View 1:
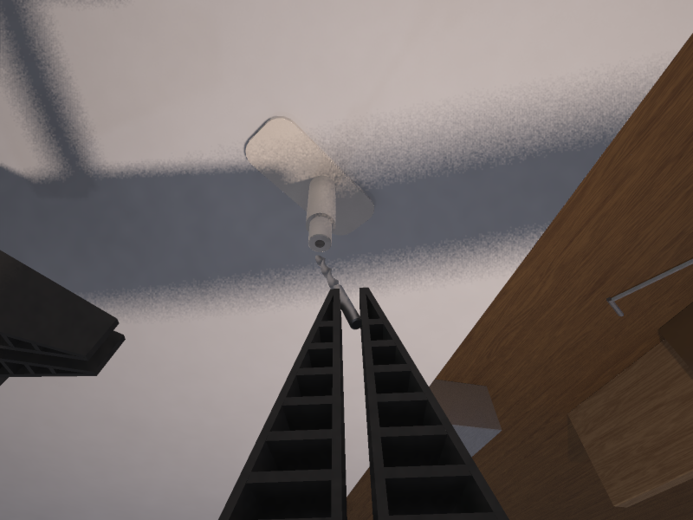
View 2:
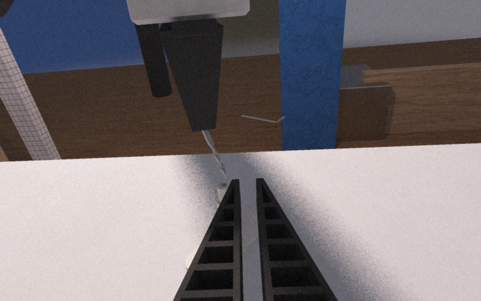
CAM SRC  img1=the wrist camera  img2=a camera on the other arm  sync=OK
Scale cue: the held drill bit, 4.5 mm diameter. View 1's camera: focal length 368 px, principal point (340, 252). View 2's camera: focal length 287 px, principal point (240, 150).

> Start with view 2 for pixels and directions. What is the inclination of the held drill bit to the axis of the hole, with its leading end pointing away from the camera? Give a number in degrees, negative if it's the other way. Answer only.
-15

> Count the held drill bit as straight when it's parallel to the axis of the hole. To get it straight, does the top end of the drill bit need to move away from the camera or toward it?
Toward

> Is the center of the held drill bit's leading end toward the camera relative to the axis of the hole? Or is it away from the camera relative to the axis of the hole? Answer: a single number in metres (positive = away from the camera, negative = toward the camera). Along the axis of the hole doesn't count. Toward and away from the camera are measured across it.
0.000
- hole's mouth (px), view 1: (319, 243)
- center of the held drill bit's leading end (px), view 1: (319, 257)
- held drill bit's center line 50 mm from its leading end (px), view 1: (352, 315)
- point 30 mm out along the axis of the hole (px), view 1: (317, 289)
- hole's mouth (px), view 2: (223, 184)
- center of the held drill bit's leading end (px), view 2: (226, 177)
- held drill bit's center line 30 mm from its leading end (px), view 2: (210, 142)
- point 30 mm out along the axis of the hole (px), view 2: (218, 151)
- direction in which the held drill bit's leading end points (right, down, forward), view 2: [0.39, 0.89, 0.25]
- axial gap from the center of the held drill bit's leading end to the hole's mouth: 0.007 m
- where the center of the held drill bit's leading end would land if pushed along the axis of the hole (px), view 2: (227, 184)
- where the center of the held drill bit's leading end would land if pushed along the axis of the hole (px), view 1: (319, 248)
